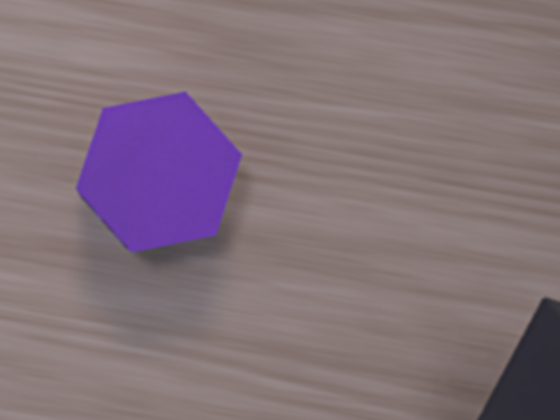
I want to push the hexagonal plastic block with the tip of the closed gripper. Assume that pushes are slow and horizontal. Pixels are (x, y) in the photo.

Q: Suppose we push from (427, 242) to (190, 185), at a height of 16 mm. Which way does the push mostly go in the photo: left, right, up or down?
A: left

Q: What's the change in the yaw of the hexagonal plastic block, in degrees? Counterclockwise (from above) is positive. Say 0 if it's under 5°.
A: 0
